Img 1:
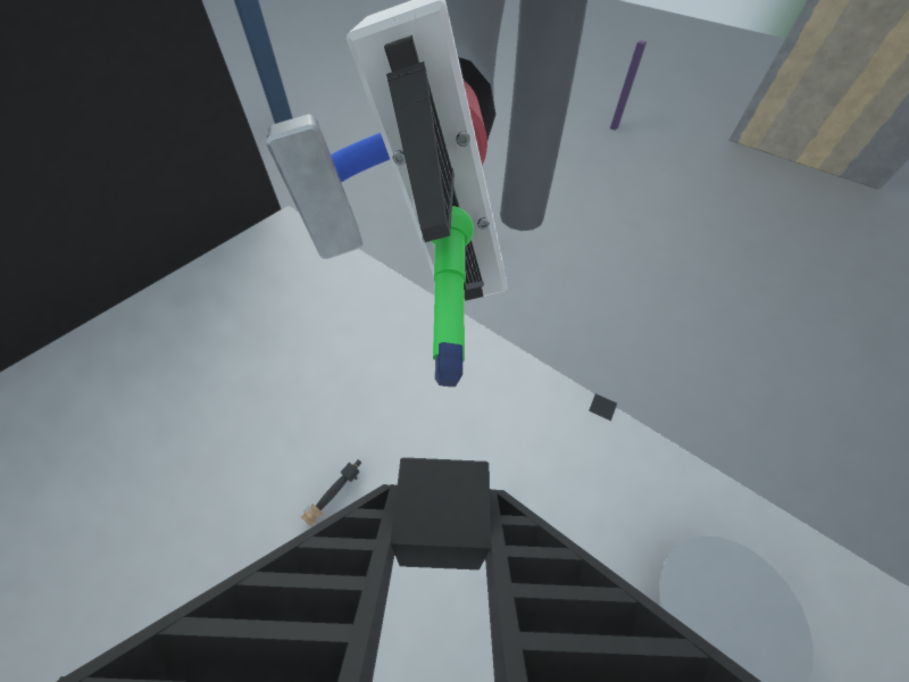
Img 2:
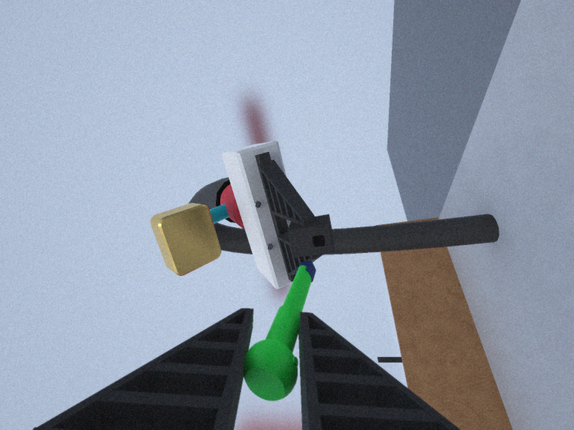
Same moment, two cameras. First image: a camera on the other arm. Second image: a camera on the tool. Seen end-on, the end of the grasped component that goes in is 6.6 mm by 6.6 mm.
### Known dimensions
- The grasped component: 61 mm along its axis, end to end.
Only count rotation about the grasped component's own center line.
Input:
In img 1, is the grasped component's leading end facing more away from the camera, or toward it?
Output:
toward

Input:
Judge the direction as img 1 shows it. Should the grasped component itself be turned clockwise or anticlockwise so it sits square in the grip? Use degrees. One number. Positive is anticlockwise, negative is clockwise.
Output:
30

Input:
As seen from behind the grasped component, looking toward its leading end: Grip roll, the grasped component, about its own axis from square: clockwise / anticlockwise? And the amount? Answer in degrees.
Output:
30° anticlockwise

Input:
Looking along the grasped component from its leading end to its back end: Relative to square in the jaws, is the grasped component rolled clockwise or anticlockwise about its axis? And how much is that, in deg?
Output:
30° clockwise

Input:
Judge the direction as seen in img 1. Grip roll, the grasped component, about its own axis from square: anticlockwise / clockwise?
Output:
clockwise
